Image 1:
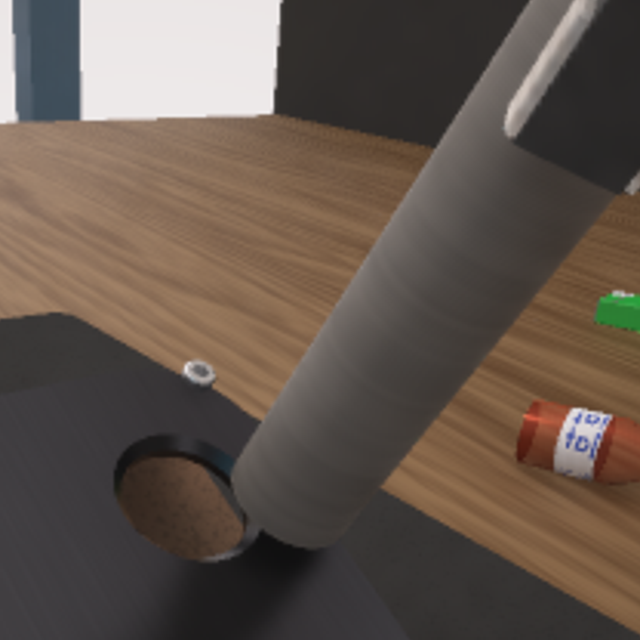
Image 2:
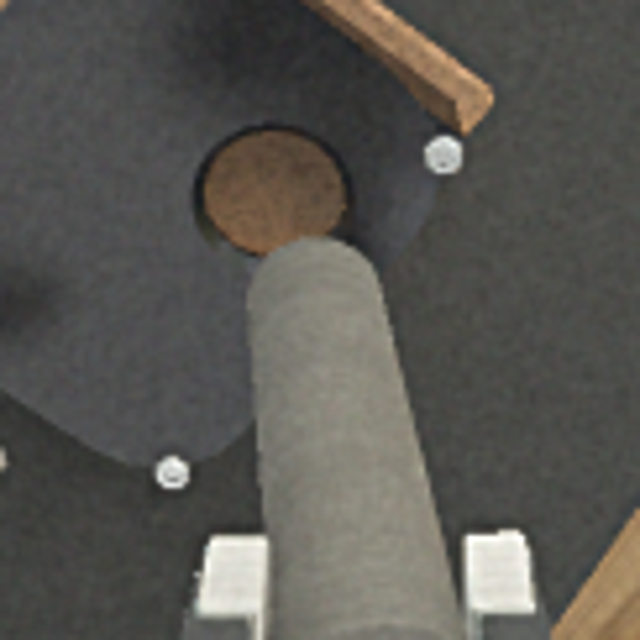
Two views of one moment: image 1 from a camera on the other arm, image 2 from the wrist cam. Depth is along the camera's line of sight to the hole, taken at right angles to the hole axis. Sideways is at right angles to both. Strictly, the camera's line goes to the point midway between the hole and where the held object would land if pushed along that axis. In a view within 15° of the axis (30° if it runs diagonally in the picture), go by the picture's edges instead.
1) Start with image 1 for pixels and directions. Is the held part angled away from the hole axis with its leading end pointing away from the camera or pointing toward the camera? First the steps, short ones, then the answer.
If it were straight, the held part would be seen about 46° from end-on
It's seen about 52° from end-on
Its back end leans 52 - 46 = 6° away from the camera, so its leading end points toward the camera
Answer: toward
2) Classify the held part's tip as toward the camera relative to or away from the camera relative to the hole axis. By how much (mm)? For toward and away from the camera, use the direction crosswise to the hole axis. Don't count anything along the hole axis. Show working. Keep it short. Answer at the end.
Image 1: leading end at (289, 497), hole at (189, 495)
Image 2: leading end at (313, 297), hole at (273, 201)
Let g be the gap along the axis, d the offset away from image 1's camera, and s the offset to the right in image 1
s ≈ 14.9 mm
In image 1 it looks 8.0 mm out along the axis: 0.69 g + 0.72 d - 0.04 s = 8.0
In image 2 it looks 8.2 mm across the axis (right is positive): 1.0 d + 0.01 s = 8.2
Solving: g = 4.1 mm, d = 8.1 mm
Answer: away, 8.1 mm
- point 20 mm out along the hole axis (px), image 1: (232, 416)
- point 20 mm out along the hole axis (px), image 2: (268, 252)
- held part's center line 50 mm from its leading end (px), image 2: (341, 471)
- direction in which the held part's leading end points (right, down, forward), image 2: [-0.14, -0.35, 0.93]
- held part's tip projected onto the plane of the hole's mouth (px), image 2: (314, 286)
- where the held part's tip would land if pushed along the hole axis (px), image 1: (279, 511)
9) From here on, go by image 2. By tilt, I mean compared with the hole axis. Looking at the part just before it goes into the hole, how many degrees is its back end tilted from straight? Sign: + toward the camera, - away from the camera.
-2°
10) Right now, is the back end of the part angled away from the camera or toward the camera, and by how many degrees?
Away from the camera, 2 degrees
